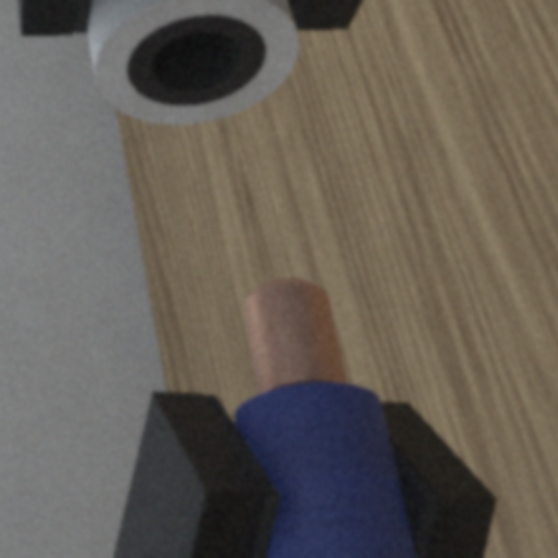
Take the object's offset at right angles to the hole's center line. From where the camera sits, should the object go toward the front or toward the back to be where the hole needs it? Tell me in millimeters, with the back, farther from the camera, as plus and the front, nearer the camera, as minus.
-21 mm
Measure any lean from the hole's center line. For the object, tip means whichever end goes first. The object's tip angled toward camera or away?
toward
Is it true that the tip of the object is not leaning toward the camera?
No
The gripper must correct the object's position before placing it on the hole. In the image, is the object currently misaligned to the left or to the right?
To the right
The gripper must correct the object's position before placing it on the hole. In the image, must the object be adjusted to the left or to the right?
To the left
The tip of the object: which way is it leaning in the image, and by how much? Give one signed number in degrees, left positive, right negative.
-3°
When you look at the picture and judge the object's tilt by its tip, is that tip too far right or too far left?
The tip is too far right.
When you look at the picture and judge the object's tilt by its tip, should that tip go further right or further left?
The tip should go further left.
